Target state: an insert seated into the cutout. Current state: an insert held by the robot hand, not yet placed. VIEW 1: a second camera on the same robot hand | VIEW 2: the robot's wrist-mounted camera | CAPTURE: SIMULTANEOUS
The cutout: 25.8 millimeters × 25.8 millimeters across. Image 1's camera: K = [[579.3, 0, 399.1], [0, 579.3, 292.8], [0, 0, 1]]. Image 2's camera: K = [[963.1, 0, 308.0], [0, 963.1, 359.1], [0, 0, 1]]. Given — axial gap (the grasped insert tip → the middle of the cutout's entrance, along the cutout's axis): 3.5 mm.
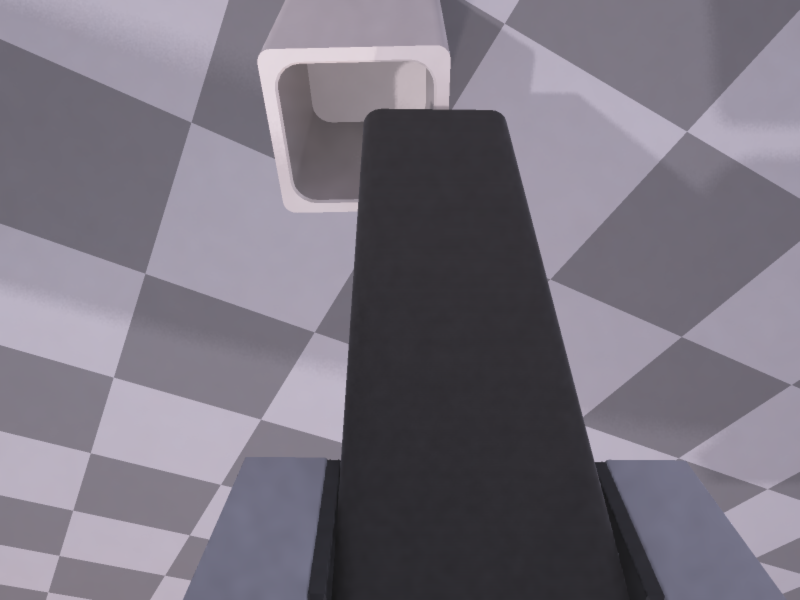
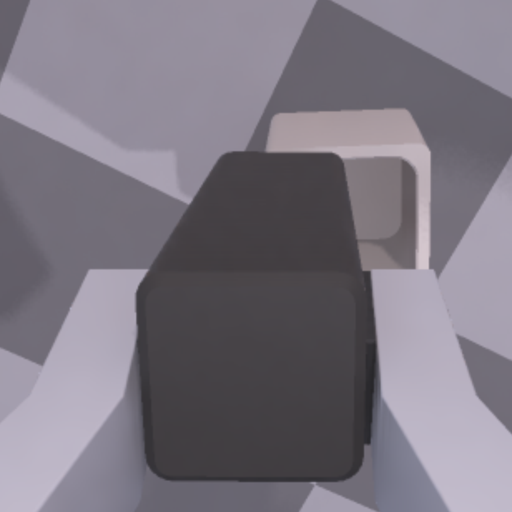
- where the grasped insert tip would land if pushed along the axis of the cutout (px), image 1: (430,156)
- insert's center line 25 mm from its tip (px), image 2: (275,246)
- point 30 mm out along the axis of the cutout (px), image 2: (355,281)
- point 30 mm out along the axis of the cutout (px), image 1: (348,241)
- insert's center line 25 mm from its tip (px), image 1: (439,266)

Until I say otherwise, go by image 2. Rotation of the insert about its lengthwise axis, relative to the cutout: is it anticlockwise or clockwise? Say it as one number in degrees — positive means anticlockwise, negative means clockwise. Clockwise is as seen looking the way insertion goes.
-2

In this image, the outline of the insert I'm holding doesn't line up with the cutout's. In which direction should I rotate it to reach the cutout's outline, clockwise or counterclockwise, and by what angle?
Counterclockwise, 2°.
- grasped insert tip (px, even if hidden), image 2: (280,214)

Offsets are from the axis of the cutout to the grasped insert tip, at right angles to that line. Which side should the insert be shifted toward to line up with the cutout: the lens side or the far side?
the far side

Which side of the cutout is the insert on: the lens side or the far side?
the lens side
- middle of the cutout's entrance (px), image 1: (359,137)
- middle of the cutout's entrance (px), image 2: (348,227)

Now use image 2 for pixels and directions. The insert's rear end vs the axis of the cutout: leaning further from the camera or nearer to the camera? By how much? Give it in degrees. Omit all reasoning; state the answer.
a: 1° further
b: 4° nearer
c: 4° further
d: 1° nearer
b

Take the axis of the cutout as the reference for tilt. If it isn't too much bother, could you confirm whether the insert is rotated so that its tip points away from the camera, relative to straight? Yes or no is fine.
Yes
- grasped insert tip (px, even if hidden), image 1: (431,167)
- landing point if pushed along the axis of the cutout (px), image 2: (281,209)
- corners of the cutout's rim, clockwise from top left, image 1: (273,65), (434,61), (432,198), (296,201)

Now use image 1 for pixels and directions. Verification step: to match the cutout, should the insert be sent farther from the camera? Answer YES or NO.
NO

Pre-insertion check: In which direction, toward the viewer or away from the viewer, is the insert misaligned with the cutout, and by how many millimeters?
Away from the viewer, 3.7 mm
